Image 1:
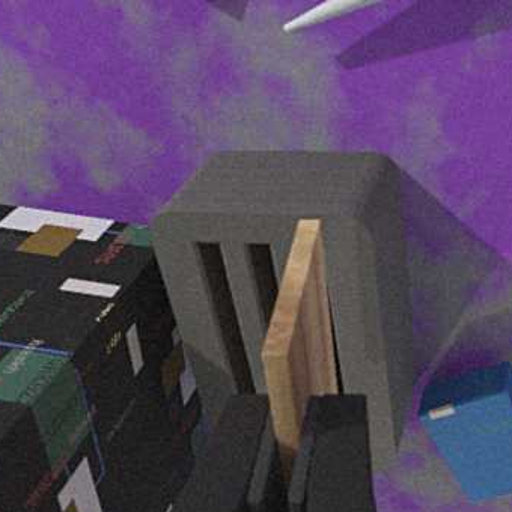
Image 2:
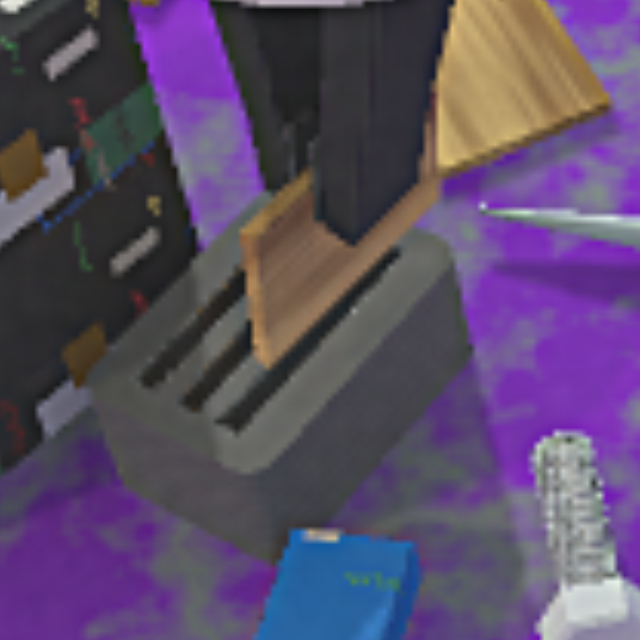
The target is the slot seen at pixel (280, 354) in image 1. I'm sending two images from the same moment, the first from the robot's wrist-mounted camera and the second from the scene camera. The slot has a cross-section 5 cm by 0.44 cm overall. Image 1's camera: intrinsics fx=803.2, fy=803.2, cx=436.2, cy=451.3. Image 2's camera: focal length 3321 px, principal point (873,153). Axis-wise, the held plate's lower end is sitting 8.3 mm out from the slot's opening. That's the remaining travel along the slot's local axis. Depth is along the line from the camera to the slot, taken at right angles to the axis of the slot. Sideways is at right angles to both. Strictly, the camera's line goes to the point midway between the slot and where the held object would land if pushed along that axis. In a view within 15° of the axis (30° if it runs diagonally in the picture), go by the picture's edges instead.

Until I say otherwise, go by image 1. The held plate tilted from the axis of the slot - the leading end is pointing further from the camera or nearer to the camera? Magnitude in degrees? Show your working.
If it were straight, the held plate would be seen about 37° from end-on
It's seen about 34° from end-on
Its back end leans 37 - 34 = 3° nearer to the camera, so its leading end points further from the camera
Answer: further, 3°
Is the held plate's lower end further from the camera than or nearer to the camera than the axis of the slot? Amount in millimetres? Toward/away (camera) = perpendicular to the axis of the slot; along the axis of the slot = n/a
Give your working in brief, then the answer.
Image 1: leading end at (323,338), slot at (280,354)
Image 2: leading end at (349,277), slot at (270,314)
Let g be the gap along the axis, d the offset away from image 1's camera, and s the offset to the right in image 1
s ≈ 6.2 mm
In image 1 it looks -6.4 mm out along the axis: 0.64 g + 0.77 d - 0.02 s = -6.4
In image 2 it looks 15.9 mm across the axis (right is positive): -0.99 d + 0.17 s = 15.9
Solving: g = 8.2 mm, d = -15.0 mm
Answer: nearer, 15.0 mm
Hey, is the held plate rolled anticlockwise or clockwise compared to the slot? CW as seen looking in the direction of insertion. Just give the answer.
clockwise
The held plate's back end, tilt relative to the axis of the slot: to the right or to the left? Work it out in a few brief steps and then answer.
Leading end at (323,338)
10 mm back along its center line: (317,369)
If it were straight, that would be at (309,369)
The difference has a component of 6.8 px to the right
At about 5.54 px/mm, that's 6.8 / 5.54 = 1.2 mm
Its back end leans asin(1.2 / 10) = 7° that way, so its leading end points to the left
Answer: right
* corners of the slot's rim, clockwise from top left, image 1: (246,245), (268,246), (309,444), (290,443)
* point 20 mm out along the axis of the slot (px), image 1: (251,414)
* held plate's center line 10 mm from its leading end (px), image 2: (347,246)
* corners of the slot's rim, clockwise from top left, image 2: (342,222), (360,231), (195,409), (177,399)
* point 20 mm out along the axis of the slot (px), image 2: (252,247)
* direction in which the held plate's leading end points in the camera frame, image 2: [-0.08, 0.60, 0.80]
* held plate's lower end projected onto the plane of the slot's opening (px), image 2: (356,304)
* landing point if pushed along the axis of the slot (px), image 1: (333,315)
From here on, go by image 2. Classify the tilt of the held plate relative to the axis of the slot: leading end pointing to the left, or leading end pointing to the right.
left
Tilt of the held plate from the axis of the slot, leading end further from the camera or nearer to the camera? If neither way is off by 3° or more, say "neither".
further
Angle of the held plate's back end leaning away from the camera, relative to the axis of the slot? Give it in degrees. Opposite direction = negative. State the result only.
-6
